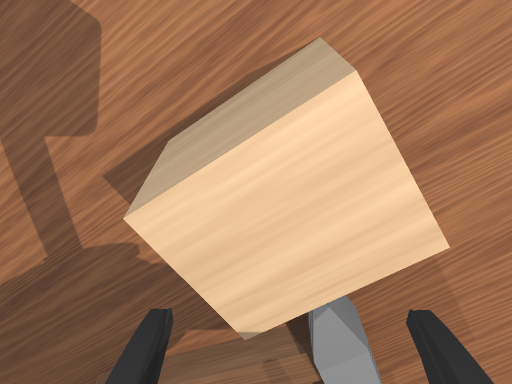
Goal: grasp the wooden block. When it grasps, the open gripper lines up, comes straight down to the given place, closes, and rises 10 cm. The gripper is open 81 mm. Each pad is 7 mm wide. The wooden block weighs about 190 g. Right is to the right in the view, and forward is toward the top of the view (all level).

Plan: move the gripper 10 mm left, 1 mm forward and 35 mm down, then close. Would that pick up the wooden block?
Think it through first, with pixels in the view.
Open fingertips: (166, 249) and (356, 249)
Their height above the table: 28 mm
Way in: clear.
The fingers overlap it by 35 mm from their tips.
They meet a corner or a slope.
That's too steep for friction to hold.
Answer: No.

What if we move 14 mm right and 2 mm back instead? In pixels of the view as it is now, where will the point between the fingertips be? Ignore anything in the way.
(328, 319)

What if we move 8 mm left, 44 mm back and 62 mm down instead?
(263, 285)

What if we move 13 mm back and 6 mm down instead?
(287, 328)
